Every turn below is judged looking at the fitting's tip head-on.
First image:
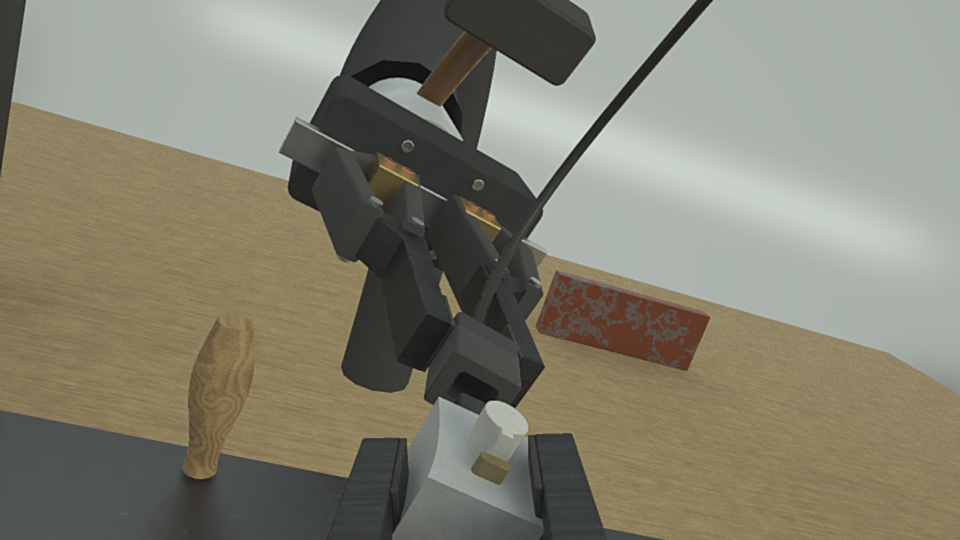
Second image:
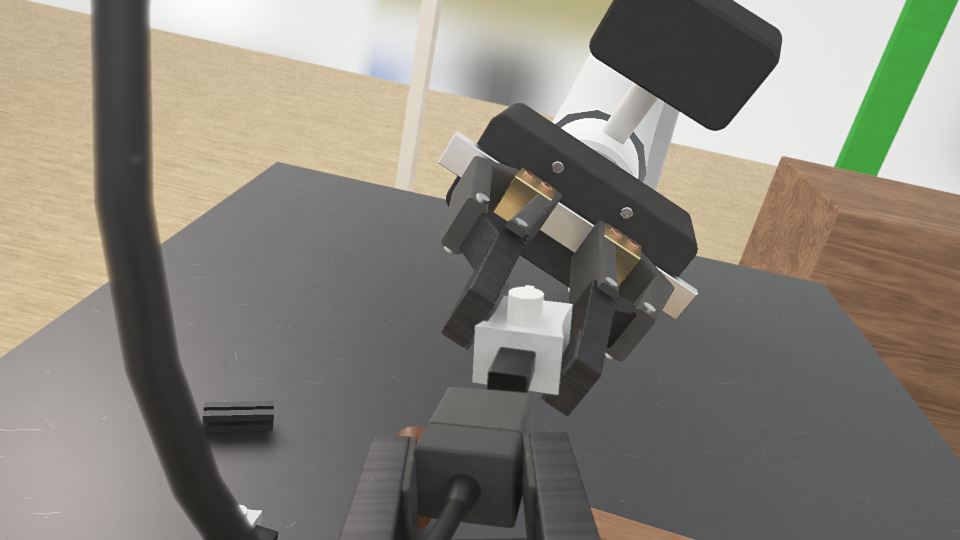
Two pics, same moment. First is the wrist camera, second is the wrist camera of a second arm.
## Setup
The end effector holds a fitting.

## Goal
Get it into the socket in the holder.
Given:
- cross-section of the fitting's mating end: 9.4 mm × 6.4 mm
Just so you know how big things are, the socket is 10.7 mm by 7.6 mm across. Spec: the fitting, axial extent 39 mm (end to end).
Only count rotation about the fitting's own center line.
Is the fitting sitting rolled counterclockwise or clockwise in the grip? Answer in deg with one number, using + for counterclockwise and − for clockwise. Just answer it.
29
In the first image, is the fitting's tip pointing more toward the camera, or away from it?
away
